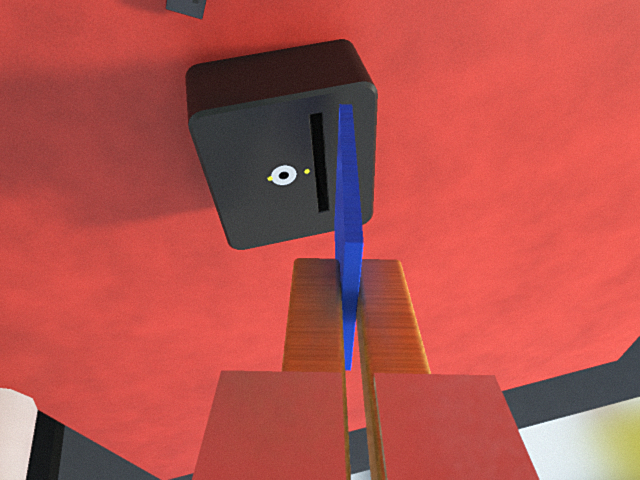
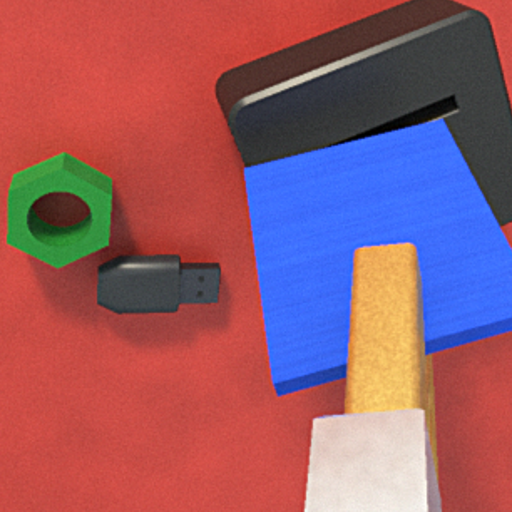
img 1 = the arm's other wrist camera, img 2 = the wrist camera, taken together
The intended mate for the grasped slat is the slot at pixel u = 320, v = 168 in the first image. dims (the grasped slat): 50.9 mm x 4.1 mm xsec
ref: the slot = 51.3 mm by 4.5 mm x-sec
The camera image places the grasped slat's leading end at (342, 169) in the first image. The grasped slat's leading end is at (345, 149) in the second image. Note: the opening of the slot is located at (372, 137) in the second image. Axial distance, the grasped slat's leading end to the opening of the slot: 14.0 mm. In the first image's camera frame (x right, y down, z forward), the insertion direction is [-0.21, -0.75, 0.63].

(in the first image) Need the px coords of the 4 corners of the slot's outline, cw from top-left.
(309, 115), (322, 113), (328, 210), (318, 212)
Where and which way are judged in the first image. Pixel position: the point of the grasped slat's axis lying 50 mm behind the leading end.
(346, 268)
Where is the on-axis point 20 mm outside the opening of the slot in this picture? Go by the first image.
(331, 203)
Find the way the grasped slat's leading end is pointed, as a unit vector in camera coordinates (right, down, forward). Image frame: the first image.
[0.01, -0.67, 0.74]
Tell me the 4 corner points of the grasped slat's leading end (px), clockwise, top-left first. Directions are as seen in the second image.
(243, 168), (442, 118), (443, 131), (248, 181)
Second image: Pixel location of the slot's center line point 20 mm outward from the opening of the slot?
(396, 162)
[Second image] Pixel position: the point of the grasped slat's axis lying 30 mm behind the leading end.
(370, 225)
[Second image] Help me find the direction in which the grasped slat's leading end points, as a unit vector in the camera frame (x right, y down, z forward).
[-0.23, -0.57, 0.79]
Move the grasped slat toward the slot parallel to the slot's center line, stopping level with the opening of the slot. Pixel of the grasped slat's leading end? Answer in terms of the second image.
(332, 132)
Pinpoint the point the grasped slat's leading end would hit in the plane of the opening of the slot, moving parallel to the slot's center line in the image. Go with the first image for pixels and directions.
(333, 145)
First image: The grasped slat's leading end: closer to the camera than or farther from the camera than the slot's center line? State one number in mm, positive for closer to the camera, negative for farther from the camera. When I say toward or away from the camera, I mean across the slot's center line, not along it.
+8.7
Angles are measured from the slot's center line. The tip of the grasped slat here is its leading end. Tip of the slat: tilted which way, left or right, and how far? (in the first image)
10° to the right
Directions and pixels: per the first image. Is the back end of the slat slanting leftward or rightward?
It slants leftward.
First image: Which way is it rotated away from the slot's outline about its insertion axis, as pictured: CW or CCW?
CW
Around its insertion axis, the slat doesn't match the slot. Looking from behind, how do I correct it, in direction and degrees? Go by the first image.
Counter-clockwise by 5°
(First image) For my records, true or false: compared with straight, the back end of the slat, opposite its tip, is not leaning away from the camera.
True
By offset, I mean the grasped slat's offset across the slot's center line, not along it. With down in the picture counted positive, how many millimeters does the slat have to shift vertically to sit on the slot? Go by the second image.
2.6 mm
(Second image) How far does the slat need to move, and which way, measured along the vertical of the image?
2.6 mm toward the bottom
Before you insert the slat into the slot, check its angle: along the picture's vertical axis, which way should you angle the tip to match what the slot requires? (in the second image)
Down
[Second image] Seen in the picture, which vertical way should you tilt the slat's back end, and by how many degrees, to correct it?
Up, 14°
